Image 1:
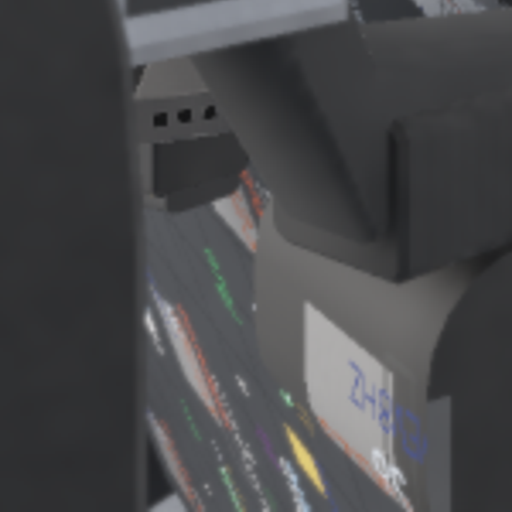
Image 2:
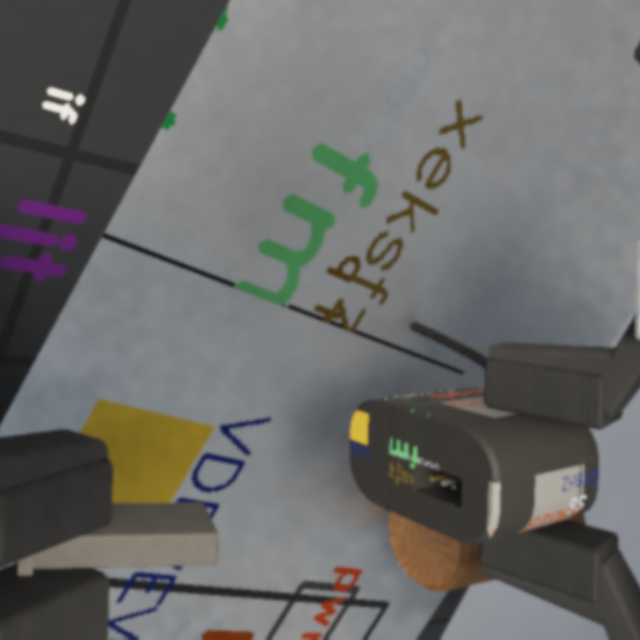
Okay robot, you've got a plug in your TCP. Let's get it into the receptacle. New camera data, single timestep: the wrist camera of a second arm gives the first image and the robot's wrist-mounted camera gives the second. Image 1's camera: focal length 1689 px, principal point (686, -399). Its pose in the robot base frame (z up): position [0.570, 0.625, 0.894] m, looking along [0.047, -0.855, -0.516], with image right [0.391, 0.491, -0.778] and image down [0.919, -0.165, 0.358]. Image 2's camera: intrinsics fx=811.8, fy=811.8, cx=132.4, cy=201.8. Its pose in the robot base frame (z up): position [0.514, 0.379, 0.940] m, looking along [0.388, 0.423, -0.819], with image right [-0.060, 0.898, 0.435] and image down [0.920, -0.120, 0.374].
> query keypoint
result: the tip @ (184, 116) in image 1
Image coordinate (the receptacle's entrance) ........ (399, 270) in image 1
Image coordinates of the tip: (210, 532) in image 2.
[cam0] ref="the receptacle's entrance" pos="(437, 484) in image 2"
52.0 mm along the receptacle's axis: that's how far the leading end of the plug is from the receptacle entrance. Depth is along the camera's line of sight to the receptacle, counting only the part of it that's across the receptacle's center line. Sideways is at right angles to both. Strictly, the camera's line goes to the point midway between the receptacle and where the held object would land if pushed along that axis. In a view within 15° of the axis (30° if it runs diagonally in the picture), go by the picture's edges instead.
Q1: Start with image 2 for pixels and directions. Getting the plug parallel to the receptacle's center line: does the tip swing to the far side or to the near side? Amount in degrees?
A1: far side, 20°
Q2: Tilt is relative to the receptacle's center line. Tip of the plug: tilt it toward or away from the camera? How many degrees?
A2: Away, 20°
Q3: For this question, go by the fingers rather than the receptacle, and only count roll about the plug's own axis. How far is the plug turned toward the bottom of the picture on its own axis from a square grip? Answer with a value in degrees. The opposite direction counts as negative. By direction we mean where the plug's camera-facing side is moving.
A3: 5
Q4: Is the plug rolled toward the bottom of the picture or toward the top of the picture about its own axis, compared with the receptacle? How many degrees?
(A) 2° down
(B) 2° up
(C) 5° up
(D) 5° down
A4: D
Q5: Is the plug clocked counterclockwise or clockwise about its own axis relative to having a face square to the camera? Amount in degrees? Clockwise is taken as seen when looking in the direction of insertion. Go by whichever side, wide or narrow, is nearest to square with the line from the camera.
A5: clockwise, 28°
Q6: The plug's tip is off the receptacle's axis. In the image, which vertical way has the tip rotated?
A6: Down
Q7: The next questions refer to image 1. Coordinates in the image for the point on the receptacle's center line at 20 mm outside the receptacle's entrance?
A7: (305, 202)
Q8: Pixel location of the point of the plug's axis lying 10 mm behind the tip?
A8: (192, 90)
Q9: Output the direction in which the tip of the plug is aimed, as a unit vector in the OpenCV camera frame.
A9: [0.21, -0.01, -0.98]
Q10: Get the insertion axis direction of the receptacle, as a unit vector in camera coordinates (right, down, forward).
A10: [0.57, -0.02, -0.82]
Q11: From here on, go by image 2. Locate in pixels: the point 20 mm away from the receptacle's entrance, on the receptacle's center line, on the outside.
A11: (359, 501)
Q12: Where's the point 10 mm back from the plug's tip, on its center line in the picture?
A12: (146, 533)
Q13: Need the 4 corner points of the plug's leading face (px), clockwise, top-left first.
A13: (204, 501), (219, 533), (217, 566), (202, 531)
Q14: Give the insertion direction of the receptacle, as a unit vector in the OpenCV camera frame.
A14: [0.86, 0.03, 0.50]
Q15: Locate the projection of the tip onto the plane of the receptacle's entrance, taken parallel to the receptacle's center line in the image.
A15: (439, 482)
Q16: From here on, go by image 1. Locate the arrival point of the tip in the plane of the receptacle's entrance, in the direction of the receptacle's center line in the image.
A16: (393, 266)
